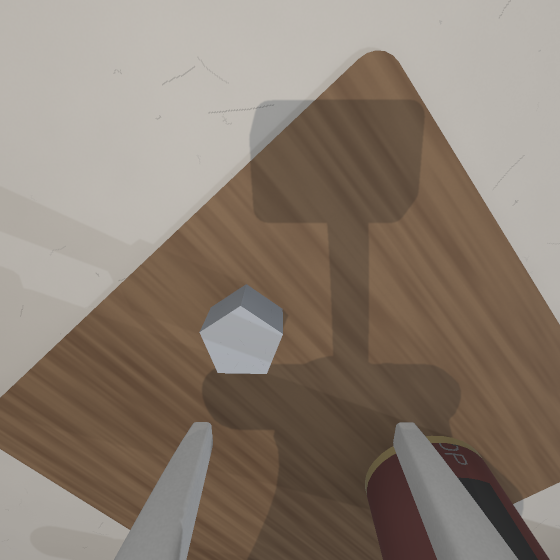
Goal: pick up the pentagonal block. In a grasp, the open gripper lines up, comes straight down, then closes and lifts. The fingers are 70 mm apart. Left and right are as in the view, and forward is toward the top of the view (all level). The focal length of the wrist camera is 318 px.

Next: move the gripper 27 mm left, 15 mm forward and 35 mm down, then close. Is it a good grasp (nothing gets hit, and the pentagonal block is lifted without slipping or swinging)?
Yes

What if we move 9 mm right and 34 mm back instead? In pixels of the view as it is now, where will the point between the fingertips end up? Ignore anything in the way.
(321, 493)

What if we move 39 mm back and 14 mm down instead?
(299, 471)

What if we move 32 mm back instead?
(301, 490)
